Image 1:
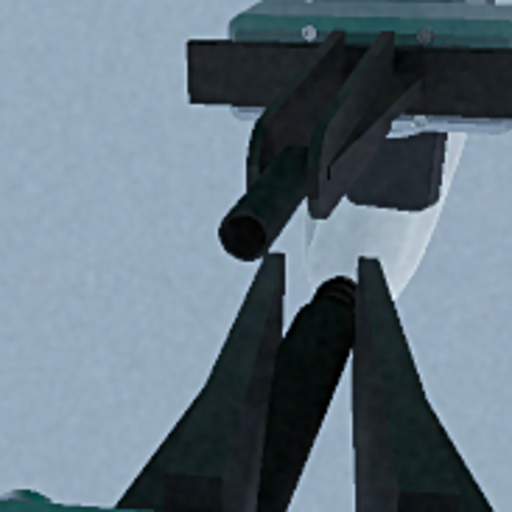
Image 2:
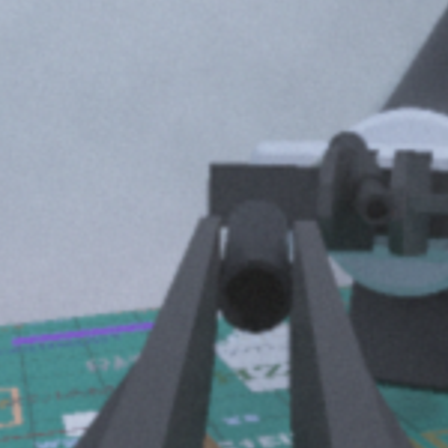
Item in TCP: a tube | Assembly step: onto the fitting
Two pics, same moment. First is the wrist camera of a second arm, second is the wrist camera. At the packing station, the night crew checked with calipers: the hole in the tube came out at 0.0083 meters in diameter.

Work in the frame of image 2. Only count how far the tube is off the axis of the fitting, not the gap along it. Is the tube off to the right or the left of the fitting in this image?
The left

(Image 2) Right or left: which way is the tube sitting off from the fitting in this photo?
left

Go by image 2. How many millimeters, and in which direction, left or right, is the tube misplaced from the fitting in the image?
22 mm, left
